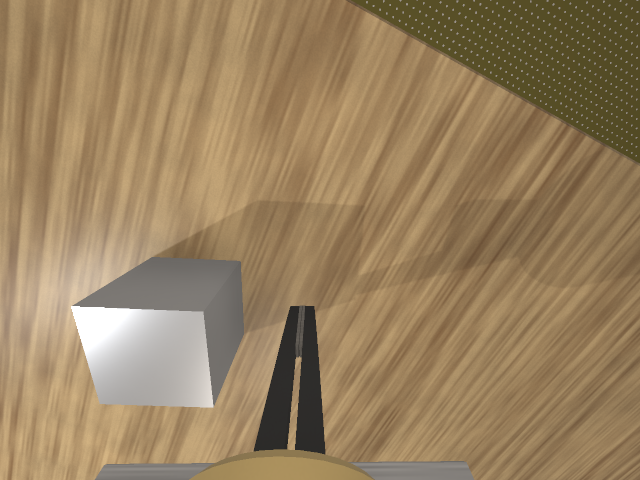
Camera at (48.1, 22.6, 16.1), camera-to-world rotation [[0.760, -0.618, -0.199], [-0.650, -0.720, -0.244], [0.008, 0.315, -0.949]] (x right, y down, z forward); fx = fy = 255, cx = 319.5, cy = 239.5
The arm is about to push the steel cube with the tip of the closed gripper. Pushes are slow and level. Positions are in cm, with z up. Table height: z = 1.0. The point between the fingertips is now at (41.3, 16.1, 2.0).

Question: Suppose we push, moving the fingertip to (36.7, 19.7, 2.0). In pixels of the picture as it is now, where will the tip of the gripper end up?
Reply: (212, 313)

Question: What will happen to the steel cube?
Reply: It slides, and turns clockwise by about 10° (seen from above).

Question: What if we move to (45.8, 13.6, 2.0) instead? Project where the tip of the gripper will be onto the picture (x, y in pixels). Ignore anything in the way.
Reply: (383, 294)

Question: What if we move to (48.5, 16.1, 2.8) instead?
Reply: (398, 244)

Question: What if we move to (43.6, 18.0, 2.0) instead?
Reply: (310, 268)

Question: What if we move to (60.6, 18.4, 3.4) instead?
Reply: (611, 31)
